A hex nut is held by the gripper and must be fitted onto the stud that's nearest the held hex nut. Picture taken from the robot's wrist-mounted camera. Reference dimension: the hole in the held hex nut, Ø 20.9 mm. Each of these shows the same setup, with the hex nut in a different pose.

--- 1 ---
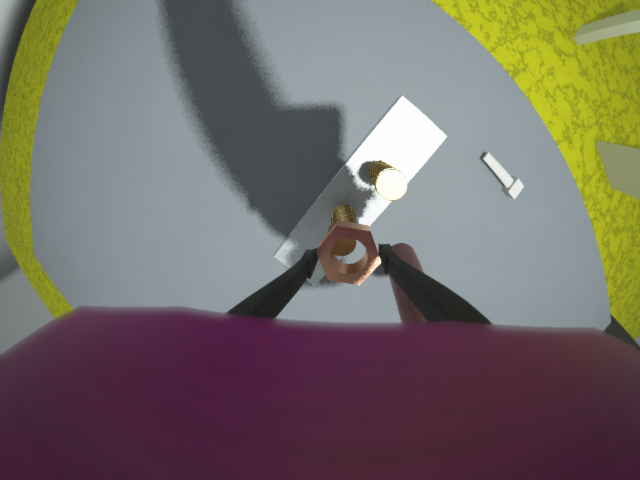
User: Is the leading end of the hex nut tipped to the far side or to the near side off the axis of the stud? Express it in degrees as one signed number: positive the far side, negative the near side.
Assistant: 8
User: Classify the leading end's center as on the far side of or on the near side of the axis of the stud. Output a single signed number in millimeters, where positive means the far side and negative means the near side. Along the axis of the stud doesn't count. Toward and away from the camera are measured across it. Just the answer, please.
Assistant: 0.9
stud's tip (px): (340, 243)
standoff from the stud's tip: 4.1 mm

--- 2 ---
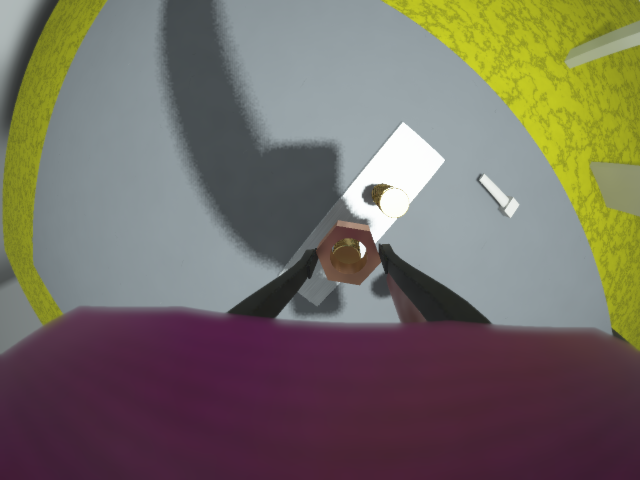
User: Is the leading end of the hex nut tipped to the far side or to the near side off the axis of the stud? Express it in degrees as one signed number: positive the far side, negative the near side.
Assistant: 1
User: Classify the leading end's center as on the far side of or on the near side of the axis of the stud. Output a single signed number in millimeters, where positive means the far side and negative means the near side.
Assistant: -10.1
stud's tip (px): (346, 259)
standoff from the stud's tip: 7.1 mm
